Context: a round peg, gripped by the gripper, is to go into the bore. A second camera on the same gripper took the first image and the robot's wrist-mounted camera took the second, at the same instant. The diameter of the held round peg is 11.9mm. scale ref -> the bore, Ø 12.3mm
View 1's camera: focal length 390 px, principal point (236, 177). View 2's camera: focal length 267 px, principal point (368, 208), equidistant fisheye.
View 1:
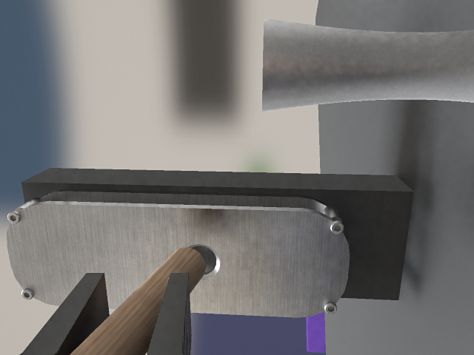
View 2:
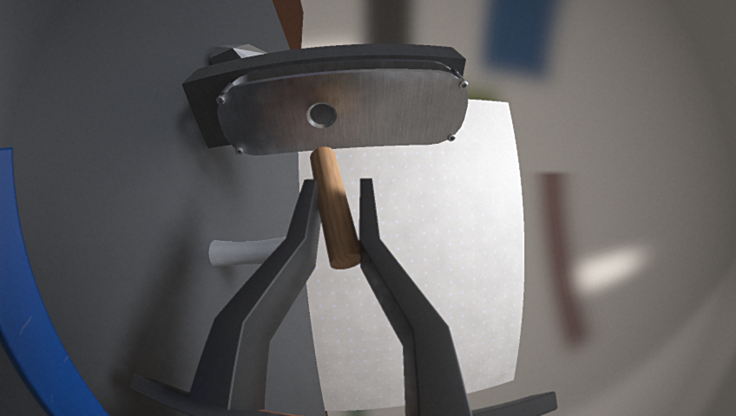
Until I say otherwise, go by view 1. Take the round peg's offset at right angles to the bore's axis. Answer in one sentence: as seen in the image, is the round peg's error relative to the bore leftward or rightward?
Its error is leftward.
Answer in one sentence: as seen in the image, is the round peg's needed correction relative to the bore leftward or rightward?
Its needed correction is rightward.
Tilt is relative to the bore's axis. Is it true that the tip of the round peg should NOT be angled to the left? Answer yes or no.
no
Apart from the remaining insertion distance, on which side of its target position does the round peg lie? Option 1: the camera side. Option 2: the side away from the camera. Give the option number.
1
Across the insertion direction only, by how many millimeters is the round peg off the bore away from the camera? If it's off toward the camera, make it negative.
-10 mm
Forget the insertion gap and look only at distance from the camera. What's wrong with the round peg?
Too close to the camera.
